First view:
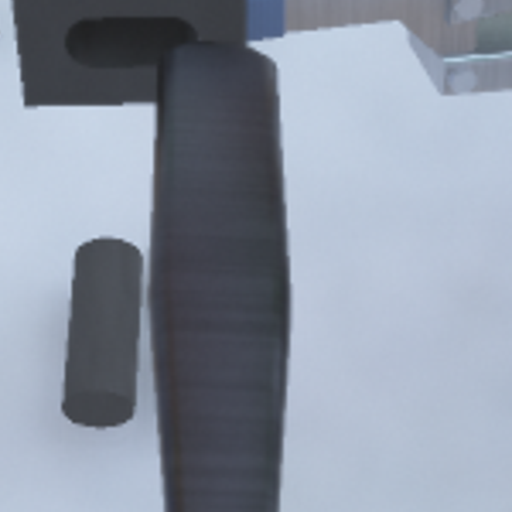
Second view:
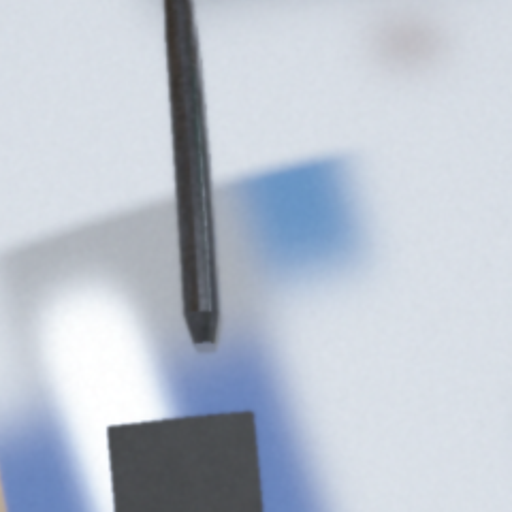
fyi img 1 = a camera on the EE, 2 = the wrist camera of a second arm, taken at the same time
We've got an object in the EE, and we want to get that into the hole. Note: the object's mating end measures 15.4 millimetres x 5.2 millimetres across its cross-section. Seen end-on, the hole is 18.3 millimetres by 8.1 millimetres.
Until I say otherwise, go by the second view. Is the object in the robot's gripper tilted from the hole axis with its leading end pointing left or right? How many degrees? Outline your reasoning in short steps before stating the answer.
Leading end at [205, 348]
50 mm back along its center line: [185, 59]
If it were straight, that would be at [171, 60]
The difference has a component of 13.5 px right
At about 6.13 px/mm, that's 13.5 / 6.13 = 2.2 mm
Its rear end leans asin(2.2 / 50) = 3° that way, so its leading end points left
So: left, 3°
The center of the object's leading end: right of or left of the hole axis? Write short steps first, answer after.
Leading end at [205, 348], hole at [180, 424]
Gap along the axis ≈ 10.2 mm
Pushed straight in, it lands at [212, 415]
Its miss has a component of 32.9 px right
Scale that way ≈ 6.44 px/mm
Offset = 32.9 / 6.44 = 5.1 mm
So: right
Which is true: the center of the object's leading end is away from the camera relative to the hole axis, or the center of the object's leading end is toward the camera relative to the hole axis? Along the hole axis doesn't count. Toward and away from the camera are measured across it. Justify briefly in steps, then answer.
The second view: leading end at [205, 348], hole at [180, 424]
The first view: leading end at [217, 52], hole at [132, 42]
Let g be the gap along the axis, d the offset away from the second view's camera, and s the offset to the right in the second view
s ≈ 5.1 mm
In the second view it looks 10.9 mm out along the axis: 1.0 g - 0.07 d = 10.9
In the first view it looks 11.2 mm across the axis (right is positive): -1.0 d - 0.09 s = 11.2
Solving: g = 10.1 mm, d = -11.7 mm
So: toward
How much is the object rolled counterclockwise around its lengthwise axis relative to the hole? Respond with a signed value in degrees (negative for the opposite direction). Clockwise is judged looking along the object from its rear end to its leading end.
-6
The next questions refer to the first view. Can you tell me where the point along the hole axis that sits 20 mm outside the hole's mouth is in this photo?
[126, 128]
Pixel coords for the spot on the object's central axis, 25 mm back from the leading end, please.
[218, 161]
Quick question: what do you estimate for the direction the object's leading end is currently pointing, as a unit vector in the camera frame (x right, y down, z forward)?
[-0.05, -0.59, 0.81]
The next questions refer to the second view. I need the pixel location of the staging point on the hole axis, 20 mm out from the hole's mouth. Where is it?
[168, 305]
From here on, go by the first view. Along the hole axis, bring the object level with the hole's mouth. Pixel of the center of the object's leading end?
[217, 10]
